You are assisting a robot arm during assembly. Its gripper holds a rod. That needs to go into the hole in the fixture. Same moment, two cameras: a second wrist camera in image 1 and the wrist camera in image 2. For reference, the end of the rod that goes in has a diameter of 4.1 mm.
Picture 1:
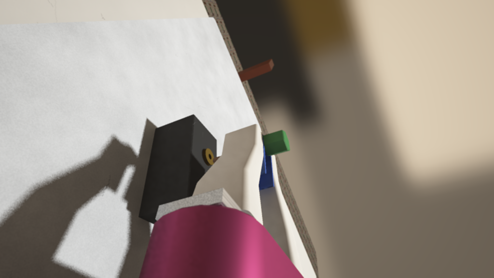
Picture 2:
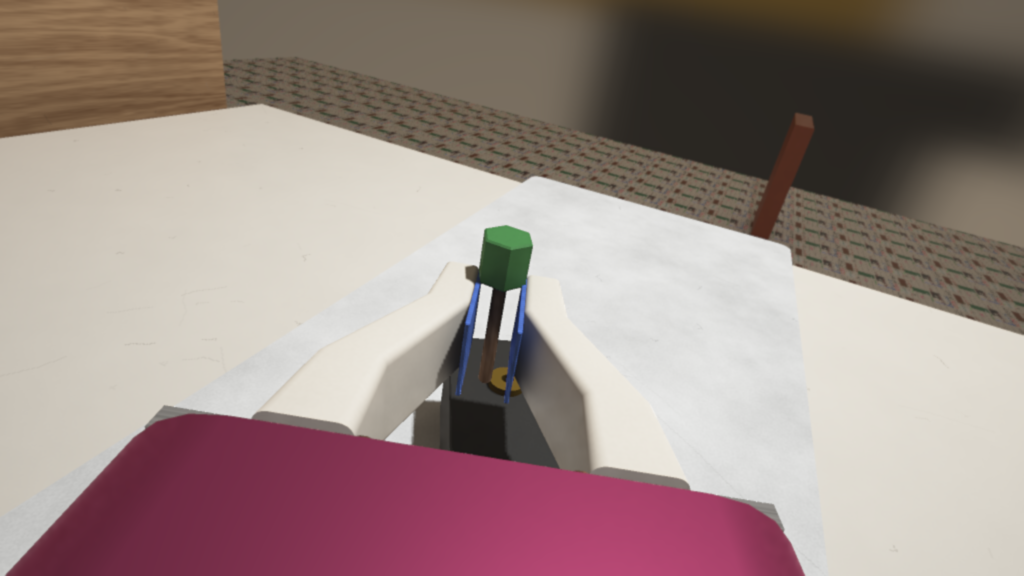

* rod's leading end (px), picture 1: (213, 161)
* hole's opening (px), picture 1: (210, 156)
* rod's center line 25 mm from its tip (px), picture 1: (248, 151)
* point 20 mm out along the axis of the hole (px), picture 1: (235, 148)
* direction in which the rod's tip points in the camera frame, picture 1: [-0.91, 0.28, 0.30]
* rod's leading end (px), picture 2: (484, 381)
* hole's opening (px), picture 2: (507, 378)
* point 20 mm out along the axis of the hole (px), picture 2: (517, 329)
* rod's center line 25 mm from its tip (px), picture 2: (495, 315)
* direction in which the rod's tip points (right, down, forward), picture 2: [-0.15, 0.85, 0.51]
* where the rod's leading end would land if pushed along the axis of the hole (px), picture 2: (480, 402)
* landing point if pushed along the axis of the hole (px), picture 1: (202, 164)
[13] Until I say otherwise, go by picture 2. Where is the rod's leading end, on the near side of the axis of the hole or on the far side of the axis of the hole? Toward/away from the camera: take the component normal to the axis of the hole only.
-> near side
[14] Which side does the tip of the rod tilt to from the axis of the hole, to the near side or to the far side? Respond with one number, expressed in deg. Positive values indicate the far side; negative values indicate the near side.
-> 2
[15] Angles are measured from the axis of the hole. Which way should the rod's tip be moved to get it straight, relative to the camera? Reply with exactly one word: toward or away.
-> toward
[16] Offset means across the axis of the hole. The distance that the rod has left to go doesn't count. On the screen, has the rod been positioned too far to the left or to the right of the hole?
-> It has been positioned too far to the left.
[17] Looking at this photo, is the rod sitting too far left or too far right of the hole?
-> It's sitting too far left.
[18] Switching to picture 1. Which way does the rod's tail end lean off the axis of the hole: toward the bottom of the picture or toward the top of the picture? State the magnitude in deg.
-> 1° down
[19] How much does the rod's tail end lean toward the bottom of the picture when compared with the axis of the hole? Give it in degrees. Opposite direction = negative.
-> 1
